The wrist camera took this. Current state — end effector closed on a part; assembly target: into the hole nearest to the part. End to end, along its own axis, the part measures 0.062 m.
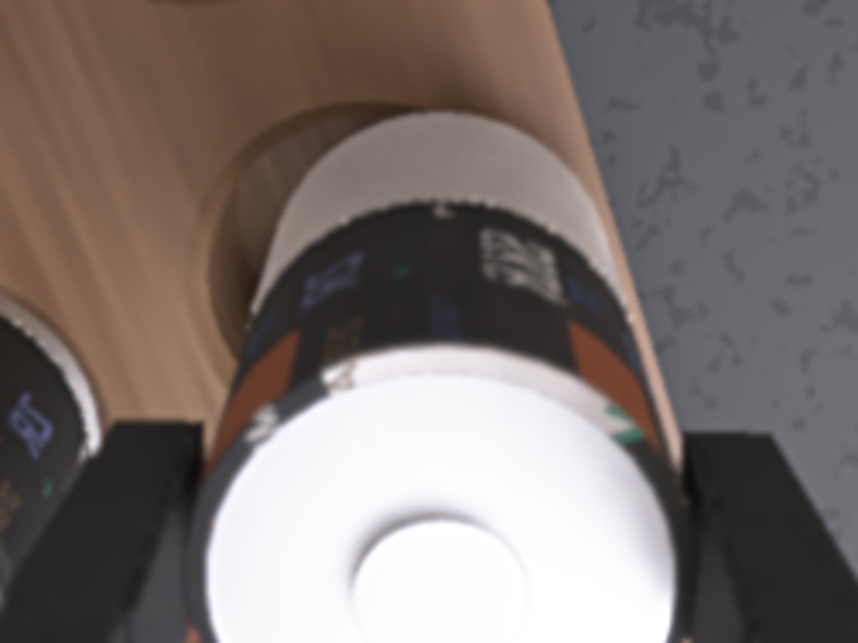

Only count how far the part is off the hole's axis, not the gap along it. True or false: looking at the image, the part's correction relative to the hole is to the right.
False
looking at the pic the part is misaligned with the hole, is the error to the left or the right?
to the right
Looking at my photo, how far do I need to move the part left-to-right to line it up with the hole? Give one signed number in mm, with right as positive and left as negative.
-7 mm
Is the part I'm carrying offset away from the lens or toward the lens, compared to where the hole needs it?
It's offset toward the lens.
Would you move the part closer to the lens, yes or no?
No
